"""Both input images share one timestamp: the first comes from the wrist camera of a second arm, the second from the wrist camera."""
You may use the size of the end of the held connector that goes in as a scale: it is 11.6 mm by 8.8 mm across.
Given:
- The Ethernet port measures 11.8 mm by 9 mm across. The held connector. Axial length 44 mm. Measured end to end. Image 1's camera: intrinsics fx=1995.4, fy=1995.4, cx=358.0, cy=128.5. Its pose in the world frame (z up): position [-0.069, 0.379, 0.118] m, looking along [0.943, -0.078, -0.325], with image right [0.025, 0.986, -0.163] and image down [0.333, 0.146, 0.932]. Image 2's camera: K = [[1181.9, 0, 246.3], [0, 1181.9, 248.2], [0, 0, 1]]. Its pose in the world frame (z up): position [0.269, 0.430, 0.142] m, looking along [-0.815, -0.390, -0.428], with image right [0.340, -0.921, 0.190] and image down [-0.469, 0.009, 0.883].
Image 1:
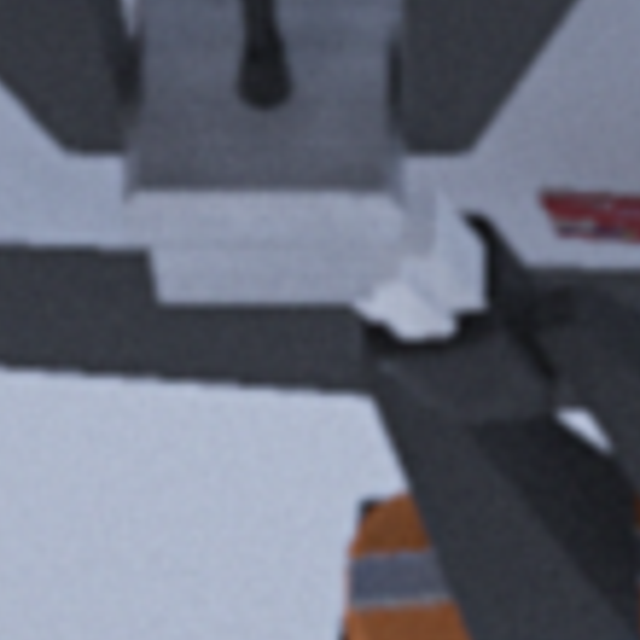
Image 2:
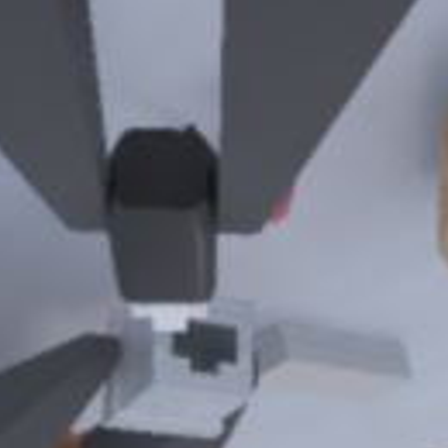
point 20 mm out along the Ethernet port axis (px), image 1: [271, 292]
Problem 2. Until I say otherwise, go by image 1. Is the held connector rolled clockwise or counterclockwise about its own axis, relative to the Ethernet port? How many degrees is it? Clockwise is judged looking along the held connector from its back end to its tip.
clockwise, 1°
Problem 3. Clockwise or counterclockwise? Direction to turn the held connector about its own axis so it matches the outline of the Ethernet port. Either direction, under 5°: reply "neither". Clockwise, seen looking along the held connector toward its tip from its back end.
neither
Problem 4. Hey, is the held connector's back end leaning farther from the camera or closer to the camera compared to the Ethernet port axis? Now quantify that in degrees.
farther, 2°
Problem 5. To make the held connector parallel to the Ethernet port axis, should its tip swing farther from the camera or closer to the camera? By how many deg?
farther, 2°
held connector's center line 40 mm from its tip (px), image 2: [162, 181]
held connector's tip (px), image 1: [377, 231]
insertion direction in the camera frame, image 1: [0.03, -0.44, -0.90]
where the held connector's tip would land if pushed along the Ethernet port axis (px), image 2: [149, 319]
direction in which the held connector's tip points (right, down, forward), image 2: [-0.03, 0.41, 0.91]
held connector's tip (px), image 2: [170, 298]
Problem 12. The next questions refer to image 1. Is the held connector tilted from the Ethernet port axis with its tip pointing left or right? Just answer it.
left
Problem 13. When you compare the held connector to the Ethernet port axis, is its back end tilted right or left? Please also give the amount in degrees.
right, 21°
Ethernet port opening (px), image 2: [204, 341]
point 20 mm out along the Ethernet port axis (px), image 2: [251, 303]
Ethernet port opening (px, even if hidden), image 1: [268, 209]
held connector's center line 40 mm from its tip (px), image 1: [497, 357]
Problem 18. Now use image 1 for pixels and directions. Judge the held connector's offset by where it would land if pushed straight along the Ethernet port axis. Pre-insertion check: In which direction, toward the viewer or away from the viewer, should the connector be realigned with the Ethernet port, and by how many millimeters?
Toward the viewer, 2.8 mm
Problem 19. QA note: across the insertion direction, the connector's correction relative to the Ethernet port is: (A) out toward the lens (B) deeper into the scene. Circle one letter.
A
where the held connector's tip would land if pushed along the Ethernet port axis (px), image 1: [382, 184]
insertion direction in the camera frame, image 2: [-0.39, 0.36, 0.85]
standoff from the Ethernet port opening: 10.6 mm
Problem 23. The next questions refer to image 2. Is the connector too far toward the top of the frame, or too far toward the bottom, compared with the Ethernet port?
Too far toward the top
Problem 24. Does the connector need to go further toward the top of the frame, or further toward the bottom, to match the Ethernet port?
Further toward the bottom
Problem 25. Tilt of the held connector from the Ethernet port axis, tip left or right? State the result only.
right
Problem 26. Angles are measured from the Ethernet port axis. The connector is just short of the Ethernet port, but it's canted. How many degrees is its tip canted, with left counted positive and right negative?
-21°
